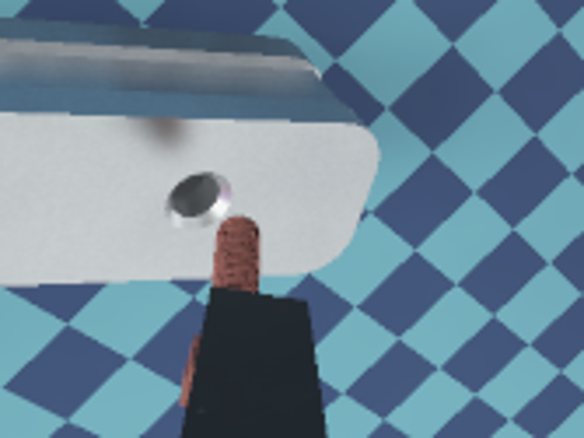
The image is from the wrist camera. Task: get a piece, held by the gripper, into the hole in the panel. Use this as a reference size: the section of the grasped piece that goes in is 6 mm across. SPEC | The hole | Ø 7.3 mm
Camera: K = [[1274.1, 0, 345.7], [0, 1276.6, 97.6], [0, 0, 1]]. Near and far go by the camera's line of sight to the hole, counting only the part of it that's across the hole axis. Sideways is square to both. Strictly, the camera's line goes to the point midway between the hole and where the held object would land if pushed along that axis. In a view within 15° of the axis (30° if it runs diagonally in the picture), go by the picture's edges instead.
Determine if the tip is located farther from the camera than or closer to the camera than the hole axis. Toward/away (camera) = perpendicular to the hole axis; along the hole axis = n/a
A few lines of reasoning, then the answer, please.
Tip at (238, 234), hole at (198, 201)
Gap along the axis ≈ 11.9 mm
Pushed straight in, it lands at (207, 183)
Its miss has a component of 10.6 px closer to the camera
Scale that way ≈ 5.41 px/mm
Offset = 10.6 / 5.41 = 2.0 mm
=> closer
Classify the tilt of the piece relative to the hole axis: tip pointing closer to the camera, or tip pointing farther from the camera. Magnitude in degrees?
farther, 18 deg
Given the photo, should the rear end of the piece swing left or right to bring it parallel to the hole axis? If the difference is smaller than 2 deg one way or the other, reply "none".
right
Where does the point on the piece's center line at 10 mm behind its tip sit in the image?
(235, 275)
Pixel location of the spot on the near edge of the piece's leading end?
(230, 216)
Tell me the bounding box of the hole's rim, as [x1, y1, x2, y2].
[174, 179, 223, 222]
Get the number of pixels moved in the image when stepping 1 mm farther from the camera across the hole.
5.4
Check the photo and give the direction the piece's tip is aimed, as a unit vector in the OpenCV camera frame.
[-0.04, -0.42, 0.91]
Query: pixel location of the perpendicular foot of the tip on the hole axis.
(229, 252)
